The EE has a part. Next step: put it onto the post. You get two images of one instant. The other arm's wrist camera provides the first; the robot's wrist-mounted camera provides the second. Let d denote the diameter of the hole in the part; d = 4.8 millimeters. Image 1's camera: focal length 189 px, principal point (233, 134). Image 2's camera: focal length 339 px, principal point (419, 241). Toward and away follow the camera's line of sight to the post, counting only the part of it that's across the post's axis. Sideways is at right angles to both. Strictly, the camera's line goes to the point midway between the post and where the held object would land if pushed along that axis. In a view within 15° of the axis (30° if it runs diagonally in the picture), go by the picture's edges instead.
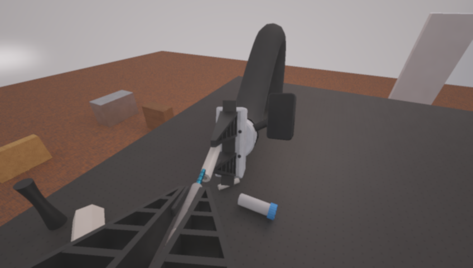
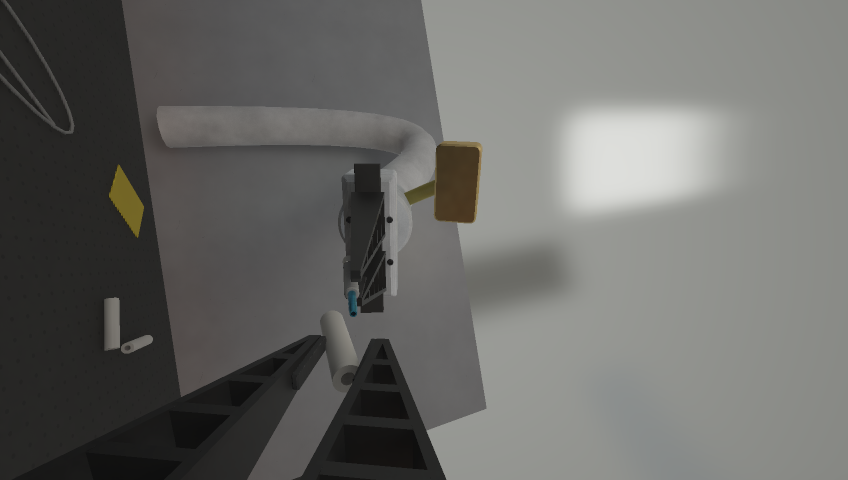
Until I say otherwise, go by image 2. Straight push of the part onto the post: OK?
Not yet. Tilt the part's rear end 8° to the left and 4° away from the viewer, pivoting on its leading end. Move the part 9.6 mm to the right and 1.3 mm toward the viewer. Then push it straight on.
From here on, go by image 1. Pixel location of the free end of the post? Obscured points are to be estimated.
(203, 170)
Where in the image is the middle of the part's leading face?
(204, 177)
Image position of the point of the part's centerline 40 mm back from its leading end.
(215, 149)
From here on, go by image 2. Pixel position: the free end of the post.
(353, 313)
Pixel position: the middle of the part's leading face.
(331, 320)
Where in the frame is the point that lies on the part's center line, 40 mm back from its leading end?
(346, 373)
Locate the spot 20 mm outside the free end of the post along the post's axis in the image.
(355, 338)
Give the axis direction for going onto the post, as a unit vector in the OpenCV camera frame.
[-0.22, -0.30, 0.93]
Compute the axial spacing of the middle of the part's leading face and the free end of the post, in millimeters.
2.6 mm
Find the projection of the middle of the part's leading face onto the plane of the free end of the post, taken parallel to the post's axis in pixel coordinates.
(331, 317)
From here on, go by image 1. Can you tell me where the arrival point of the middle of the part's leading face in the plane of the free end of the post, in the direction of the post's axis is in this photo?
(203, 179)
